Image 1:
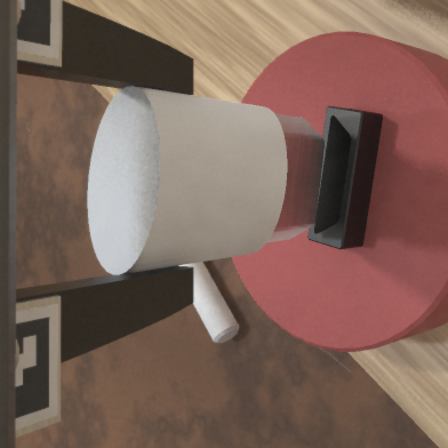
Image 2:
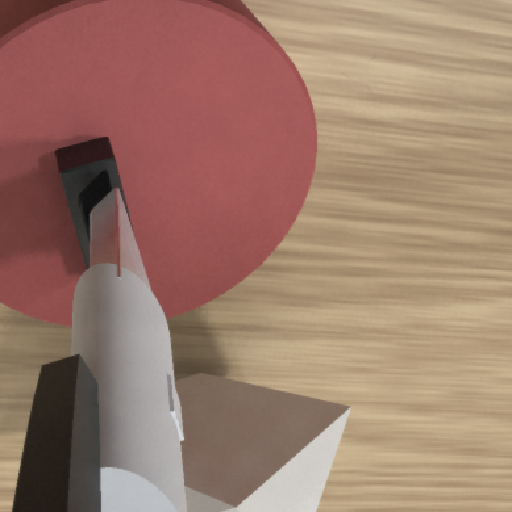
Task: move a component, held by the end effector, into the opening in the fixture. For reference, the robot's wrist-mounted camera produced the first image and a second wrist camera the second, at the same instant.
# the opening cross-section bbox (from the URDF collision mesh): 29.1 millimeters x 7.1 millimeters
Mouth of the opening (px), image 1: (333, 177)
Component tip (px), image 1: (308, 180)
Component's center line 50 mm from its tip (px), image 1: (159, 180)
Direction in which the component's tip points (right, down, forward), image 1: [0.44, 0.01, 0.90]
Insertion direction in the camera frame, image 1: [0.58, 0.01, 0.81]
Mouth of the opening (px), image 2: (105, 233)
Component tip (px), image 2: (120, 245)
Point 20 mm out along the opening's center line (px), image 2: (122, 299)
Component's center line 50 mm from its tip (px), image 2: (127, 480)
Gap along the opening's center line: 0.006 m
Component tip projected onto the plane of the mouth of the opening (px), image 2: (114, 225)
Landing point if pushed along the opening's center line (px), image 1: (325, 180)
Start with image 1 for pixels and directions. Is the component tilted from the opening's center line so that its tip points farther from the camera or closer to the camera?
Farther
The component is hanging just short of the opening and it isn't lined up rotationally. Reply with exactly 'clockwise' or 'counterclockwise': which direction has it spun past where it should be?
counterclockwise
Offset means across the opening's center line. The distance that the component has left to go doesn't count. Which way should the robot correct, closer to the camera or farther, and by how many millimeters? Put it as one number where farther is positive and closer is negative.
-2 mm
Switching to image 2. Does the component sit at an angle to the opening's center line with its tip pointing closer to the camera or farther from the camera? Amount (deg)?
Closer, 2°
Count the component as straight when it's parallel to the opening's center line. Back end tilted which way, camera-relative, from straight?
Away from the camera.
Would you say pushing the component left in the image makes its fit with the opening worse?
No
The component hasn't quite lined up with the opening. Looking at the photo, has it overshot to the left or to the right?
It has overshot to the right.
